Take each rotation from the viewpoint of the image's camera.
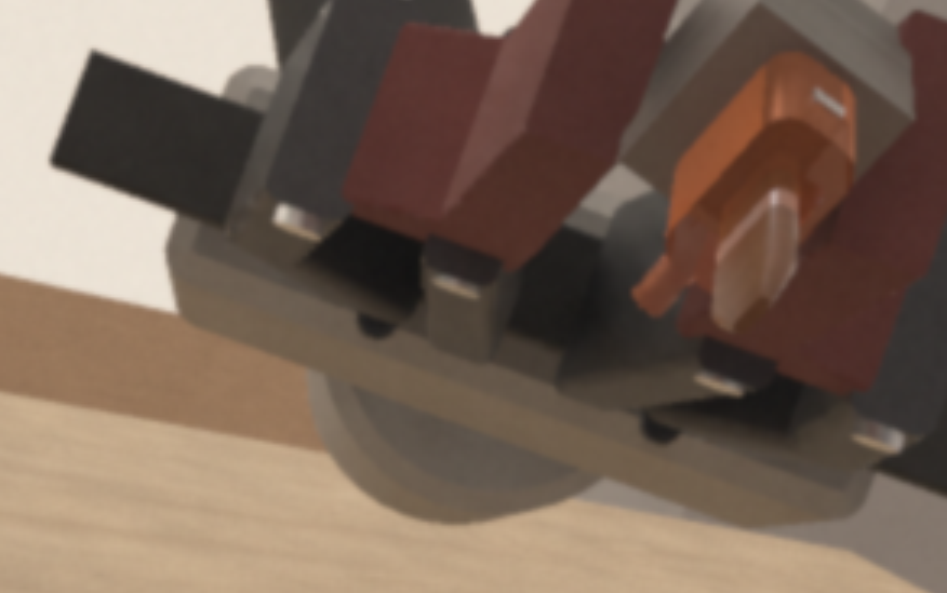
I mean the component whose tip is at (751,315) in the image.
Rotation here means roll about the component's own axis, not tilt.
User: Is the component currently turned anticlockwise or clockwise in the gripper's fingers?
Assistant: Clockwise

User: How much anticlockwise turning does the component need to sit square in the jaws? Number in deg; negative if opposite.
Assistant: 17.2

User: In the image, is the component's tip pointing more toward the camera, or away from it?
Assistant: Toward
